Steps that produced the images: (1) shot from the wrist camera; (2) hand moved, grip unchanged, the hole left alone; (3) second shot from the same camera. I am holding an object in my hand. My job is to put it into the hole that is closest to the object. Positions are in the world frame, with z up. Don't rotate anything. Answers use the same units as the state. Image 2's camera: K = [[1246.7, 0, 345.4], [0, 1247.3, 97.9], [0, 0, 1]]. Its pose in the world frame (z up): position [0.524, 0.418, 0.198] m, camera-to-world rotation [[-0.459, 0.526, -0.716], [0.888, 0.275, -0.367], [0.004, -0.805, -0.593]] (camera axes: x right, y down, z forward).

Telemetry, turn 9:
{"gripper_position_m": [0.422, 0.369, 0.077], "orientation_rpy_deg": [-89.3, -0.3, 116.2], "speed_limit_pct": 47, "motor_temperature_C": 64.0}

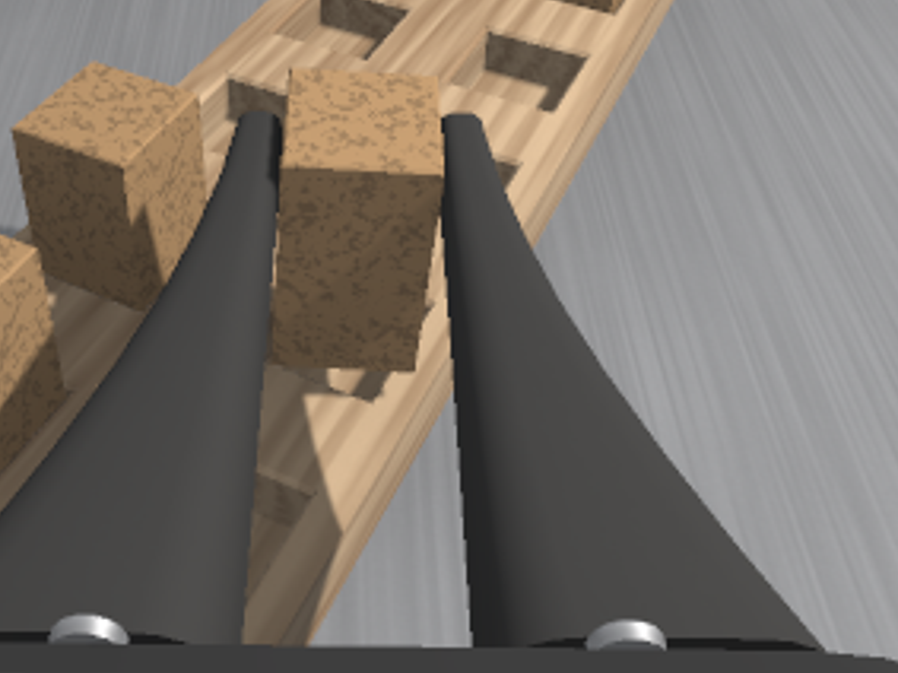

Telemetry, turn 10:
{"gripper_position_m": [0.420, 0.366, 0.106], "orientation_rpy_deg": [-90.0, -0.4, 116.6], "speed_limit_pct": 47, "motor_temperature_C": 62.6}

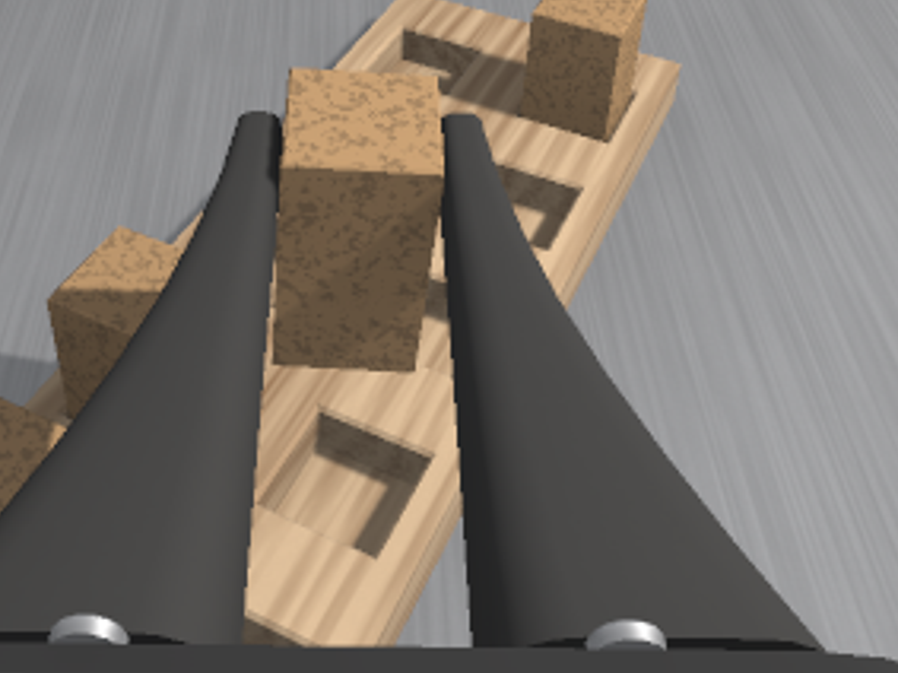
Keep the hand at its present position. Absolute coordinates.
[0.420, 0.366, 0.106]

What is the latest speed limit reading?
47%
